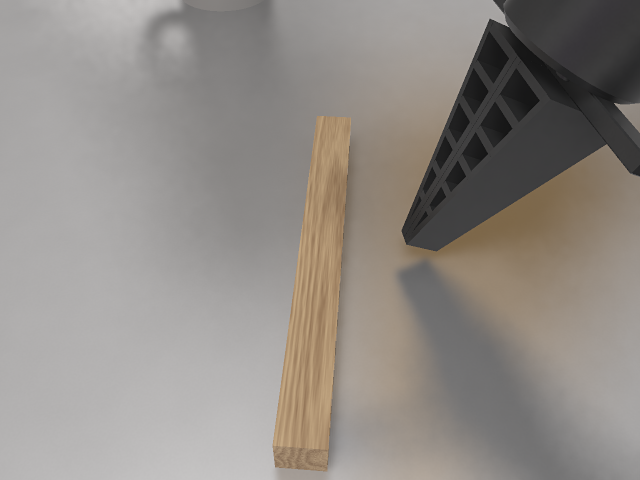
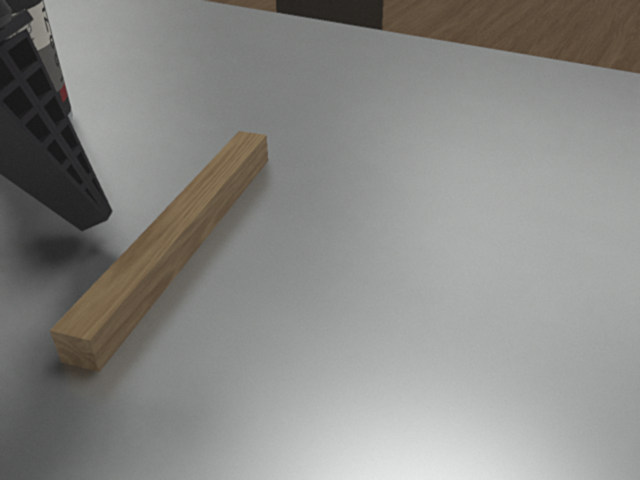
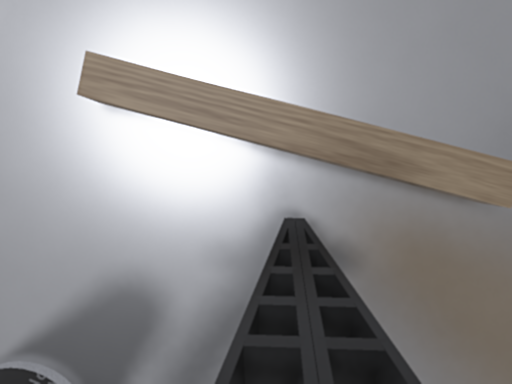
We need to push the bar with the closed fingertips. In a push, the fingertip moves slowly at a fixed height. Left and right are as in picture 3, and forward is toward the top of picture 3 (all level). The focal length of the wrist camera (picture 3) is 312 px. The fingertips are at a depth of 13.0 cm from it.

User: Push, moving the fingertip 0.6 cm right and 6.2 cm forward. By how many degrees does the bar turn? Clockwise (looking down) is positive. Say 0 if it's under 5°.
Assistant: -23
